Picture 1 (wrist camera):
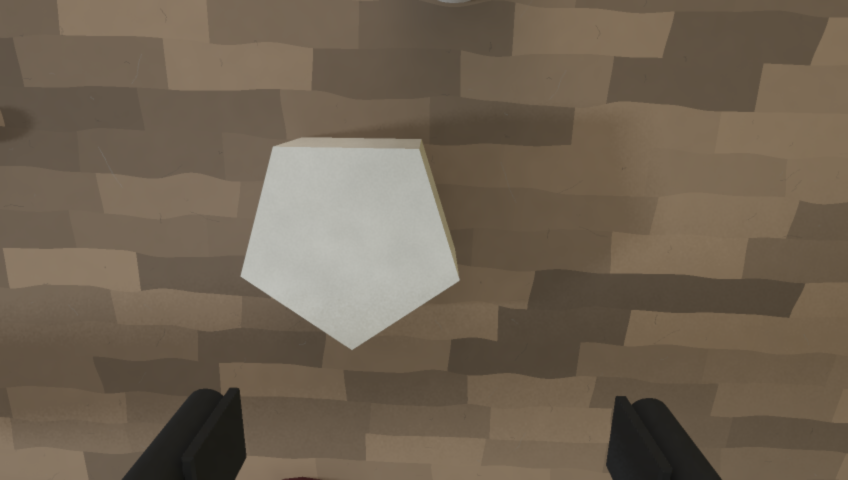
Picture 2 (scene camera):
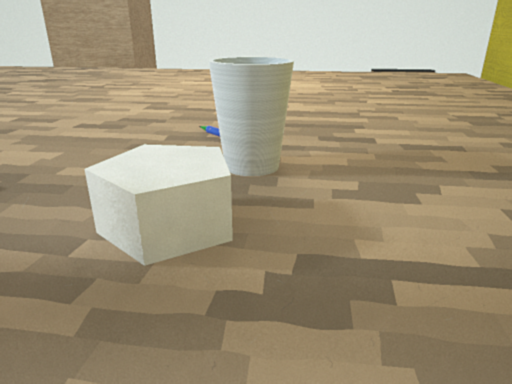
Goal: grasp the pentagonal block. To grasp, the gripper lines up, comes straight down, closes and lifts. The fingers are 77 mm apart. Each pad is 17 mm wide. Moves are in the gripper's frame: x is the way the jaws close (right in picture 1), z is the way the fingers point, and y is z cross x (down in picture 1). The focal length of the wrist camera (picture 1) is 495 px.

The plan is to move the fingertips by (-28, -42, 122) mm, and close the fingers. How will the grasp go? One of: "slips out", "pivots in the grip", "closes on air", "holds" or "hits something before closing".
holds
